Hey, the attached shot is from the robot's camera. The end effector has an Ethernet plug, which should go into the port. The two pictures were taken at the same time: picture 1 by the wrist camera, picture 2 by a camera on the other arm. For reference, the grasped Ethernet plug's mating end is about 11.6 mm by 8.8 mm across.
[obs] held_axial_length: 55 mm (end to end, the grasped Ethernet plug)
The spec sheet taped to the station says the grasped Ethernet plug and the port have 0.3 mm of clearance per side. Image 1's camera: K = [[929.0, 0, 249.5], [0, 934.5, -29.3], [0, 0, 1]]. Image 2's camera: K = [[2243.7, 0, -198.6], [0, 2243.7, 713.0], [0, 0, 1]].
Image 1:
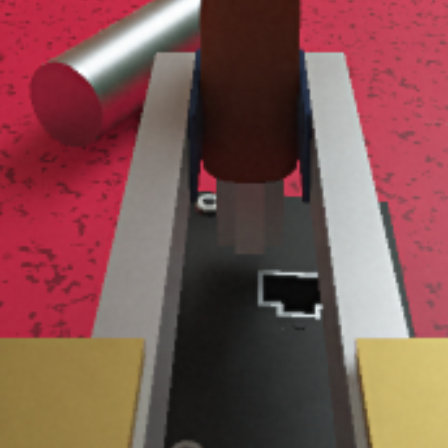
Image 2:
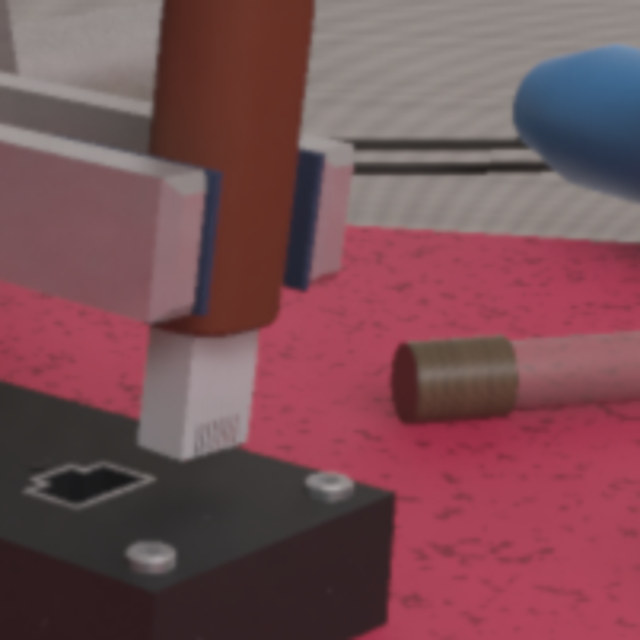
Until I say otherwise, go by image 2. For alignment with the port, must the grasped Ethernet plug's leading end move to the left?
Yes
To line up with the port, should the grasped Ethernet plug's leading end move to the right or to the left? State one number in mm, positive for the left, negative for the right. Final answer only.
11.7
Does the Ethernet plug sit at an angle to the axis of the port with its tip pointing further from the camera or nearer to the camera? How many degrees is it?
Nearer, 0.9 degrees
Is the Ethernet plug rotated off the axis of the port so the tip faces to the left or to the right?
Left
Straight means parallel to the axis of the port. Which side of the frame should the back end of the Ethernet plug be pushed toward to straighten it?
Left
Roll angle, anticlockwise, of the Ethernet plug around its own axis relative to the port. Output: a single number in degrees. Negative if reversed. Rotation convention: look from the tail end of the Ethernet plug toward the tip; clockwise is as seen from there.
0.7
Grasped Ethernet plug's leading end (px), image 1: [250, 236]
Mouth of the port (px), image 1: [297, 289]
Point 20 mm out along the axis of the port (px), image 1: [306, 193]
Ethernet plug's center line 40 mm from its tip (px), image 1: [250, 30]
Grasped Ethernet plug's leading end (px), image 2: [192, 445]
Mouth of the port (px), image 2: [90, 485]
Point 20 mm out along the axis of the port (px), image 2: [92, 319]
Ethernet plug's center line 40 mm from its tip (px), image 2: [229, 94]
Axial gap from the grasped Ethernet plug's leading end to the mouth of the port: 4.6 mm
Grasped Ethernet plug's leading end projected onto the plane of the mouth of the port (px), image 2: [191, 482]
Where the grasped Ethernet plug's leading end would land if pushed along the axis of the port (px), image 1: [248, 256]
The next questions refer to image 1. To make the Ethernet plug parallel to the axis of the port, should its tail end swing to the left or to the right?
Right
